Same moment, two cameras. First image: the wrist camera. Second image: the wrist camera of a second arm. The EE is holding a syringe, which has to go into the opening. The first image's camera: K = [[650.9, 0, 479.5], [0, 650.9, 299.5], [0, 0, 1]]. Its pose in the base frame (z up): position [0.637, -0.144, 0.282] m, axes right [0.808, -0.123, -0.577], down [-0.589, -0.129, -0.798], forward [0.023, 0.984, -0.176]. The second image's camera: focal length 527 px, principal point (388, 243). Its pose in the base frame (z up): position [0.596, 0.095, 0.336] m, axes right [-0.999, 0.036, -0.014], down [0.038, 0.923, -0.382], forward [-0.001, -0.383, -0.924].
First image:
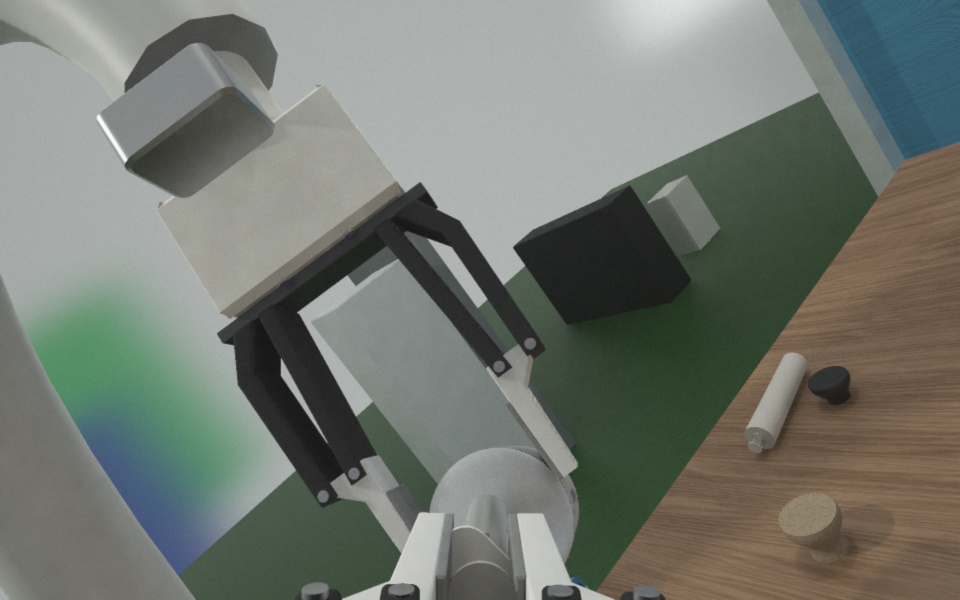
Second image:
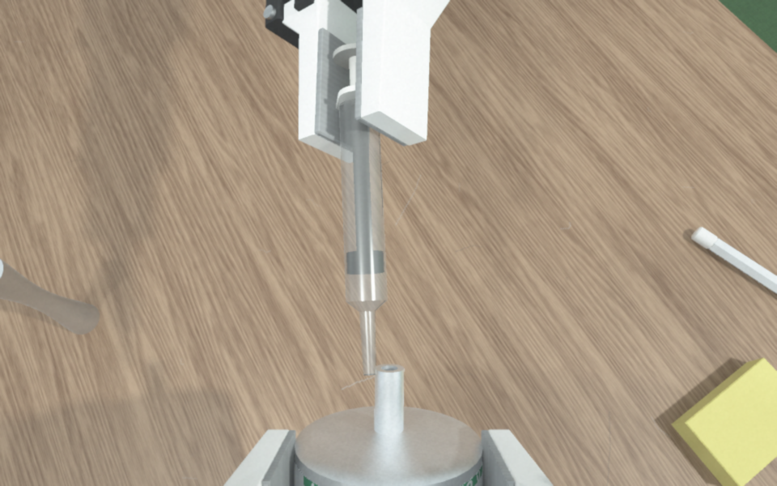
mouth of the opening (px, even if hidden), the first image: (490, 530)
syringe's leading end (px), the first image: (487, 499)
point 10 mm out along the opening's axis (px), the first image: (485, 534)
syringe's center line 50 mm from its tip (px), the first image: (485, 538)
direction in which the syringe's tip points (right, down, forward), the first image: [0.03, 0.09, 1.00]
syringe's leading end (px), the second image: (369, 374)
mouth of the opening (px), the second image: (389, 368)
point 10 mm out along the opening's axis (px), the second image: (389, 335)
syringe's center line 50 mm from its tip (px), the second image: (362, 201)
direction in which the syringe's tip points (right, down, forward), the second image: [0.05, 0.99, -0.13]
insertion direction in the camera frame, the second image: [-0.01, 1.00, 0.06]
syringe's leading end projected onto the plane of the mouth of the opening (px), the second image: (369, 377)
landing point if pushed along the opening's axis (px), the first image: (488, 499)

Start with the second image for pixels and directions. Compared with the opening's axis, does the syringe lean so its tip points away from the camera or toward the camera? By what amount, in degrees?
toward, 11°

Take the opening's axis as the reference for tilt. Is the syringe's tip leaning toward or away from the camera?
It's leaning toward the camera.

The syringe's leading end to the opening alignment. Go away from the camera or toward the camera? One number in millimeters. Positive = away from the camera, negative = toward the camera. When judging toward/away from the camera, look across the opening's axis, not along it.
+9.0

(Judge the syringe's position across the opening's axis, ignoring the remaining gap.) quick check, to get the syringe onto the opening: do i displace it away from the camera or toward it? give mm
away from the camera, 9.0 mm

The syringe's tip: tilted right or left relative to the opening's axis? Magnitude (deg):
right, 3°

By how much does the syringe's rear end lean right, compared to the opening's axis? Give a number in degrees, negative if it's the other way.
-3
